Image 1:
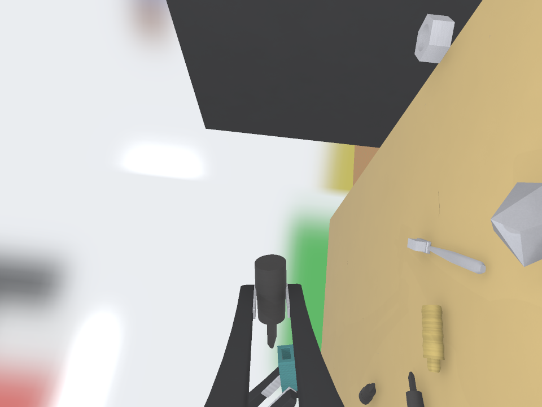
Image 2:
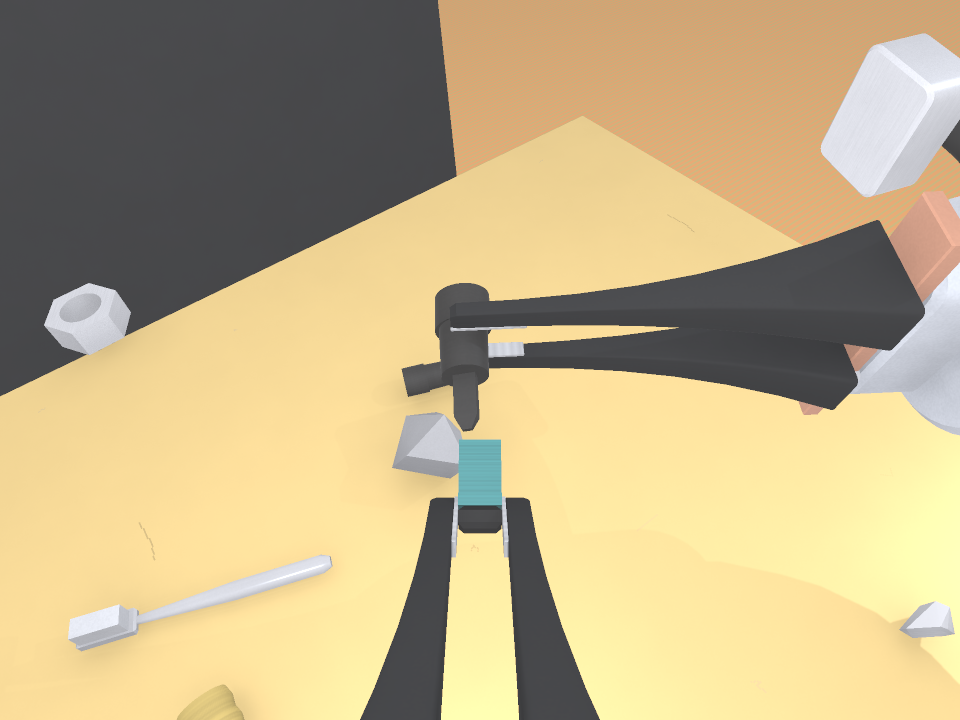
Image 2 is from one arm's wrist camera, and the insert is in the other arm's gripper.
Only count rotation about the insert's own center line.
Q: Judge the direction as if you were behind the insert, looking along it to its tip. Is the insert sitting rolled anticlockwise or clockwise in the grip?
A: Clockwise

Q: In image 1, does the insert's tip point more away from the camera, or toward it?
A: Away
